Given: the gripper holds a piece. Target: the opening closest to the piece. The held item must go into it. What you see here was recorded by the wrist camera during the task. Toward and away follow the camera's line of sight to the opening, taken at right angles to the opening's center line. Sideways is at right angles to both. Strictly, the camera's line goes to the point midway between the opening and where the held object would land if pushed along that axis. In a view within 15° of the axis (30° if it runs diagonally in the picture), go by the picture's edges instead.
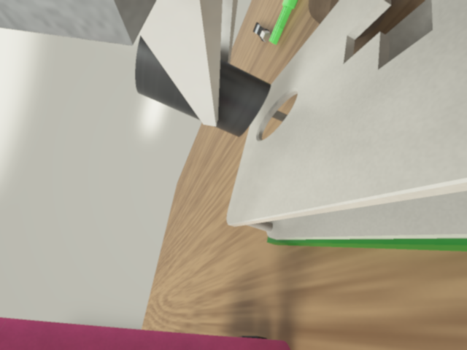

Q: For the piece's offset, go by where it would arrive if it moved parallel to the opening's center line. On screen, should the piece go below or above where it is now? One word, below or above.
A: above
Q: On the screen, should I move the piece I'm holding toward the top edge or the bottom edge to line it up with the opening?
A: top
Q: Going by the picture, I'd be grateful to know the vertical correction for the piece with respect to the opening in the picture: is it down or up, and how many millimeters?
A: Up, 2.2 mm
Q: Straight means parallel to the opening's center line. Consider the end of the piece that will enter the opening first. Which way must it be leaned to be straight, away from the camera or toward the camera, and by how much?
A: Away from the camera, 2°
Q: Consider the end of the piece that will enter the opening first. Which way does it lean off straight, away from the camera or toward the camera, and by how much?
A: Toward the camera, 2°
